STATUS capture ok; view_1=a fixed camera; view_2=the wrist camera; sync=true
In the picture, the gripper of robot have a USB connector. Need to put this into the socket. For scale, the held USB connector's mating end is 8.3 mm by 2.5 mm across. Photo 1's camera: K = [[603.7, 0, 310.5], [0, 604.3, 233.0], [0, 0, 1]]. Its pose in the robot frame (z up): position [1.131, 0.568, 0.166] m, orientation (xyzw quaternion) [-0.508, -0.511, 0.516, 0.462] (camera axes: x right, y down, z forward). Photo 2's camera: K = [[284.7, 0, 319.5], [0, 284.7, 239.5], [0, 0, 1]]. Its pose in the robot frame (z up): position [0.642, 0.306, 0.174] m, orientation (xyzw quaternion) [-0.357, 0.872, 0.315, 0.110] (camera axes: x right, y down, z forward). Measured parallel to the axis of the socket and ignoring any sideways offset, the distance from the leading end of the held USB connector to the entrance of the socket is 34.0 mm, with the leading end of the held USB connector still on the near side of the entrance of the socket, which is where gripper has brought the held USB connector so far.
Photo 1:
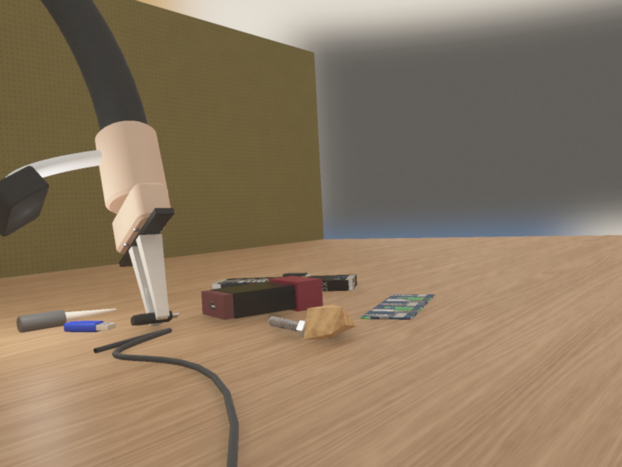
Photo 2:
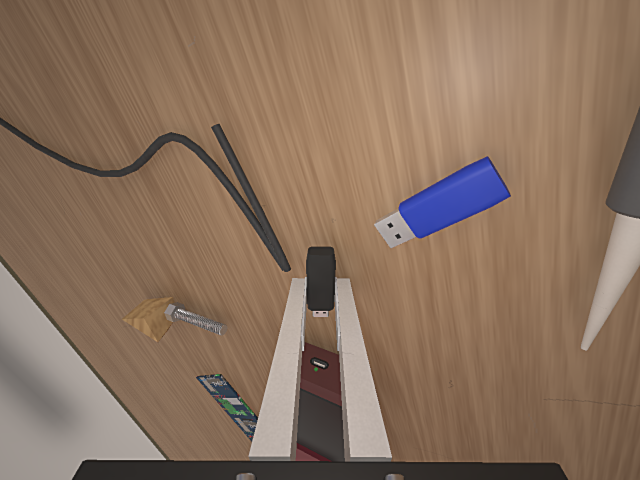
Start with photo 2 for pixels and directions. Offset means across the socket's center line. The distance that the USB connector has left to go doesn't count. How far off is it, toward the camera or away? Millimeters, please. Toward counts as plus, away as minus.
-2.9 mm
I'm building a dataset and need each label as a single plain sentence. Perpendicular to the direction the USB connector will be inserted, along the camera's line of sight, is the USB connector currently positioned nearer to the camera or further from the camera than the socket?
It is positioned further from the camera.
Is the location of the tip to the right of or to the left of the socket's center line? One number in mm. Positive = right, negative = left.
1.2
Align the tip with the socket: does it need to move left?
Yes
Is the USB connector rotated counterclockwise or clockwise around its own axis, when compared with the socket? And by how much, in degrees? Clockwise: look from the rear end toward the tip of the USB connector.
Counterclockwise, 24.3°
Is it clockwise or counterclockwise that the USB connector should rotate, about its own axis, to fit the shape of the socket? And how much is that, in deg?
Clockwise, 24.3°
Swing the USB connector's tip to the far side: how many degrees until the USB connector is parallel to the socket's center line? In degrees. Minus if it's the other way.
-2.1
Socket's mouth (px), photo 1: (212, 306)
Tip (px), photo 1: (177, 315)
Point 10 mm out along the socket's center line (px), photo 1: (202, 307)
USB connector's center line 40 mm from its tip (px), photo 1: (132, 320)
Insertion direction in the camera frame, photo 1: [0.82, -0.07, 0.57]
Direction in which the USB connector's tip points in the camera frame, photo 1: [0.83, -0.04, 0.55]
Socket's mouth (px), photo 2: (319, 363)
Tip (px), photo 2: (320, 315)
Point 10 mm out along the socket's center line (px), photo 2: (319, 351)
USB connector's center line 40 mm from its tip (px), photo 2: (320, 251)
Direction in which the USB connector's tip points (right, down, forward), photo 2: [0.00, 0.84, 0.54]
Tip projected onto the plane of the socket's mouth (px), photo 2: (321, 358)
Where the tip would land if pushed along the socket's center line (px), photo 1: (213, 309)
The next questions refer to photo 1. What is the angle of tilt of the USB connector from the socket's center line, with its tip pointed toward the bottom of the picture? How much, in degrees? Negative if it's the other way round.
1.8
